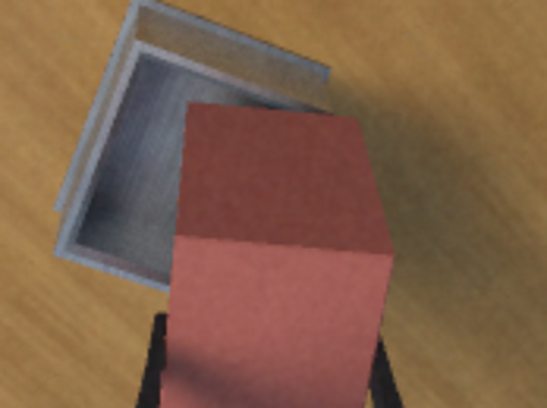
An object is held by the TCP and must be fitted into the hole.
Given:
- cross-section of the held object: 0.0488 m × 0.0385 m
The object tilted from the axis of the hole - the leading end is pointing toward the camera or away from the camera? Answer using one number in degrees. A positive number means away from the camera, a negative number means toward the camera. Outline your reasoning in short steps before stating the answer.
If it were straight, the object would be seen about 27° from end-on
It's seen about 26° from end-on
Its tail end leans 27 - 26 = 1° toward the camera, so its leading end points away from the camera
So: 1

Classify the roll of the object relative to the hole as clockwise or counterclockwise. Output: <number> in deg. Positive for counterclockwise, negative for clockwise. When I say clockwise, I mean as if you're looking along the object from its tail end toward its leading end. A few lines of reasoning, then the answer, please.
Across its leading end, its midline runs from (180, 198) to (338, 213)
Matched to the hole, that would run from (185, 178) to (332, 232)
So it's rolled about 16° counterclockwise
So: 16

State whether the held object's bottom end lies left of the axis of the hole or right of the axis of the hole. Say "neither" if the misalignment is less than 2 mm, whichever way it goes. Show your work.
Leading end at (259, 205), hole at (188, 186)
Gap along the axis ≈ 5.2 mm
Pushed straight in, it lands at (258, 195)
Its miss has a component of 69.0 px right
Scale that way ≈ 4.2 px/mm
Offset = 69.0 / 4.2 = 16.4 mm
So: right

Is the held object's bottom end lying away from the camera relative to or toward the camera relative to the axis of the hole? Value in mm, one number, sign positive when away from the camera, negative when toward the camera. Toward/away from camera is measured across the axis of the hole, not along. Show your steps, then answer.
Leading end at (259, 205), hole at (188, 186)
Gap along the axis ≈ 5.2 mm
Pushed straight in, it lands at (258, 195)
Its miss has a component of 14.3 px away from the camera
Scale that way ≈ 3.77 px/mm
Offset = 14.3 / 3.77 = 3.8 mm
So: 3.8

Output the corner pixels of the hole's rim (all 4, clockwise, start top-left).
(145, 61), (310, 123), (226, 297), (73, 246)

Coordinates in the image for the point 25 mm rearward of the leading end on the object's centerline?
(262, 256)

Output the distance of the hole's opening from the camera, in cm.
26.7 cm

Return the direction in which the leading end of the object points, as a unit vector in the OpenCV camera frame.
[0.01, -0.48, 0.88]

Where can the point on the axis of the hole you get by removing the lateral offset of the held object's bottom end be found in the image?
(188, 196)

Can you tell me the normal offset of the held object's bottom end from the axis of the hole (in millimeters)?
16.9
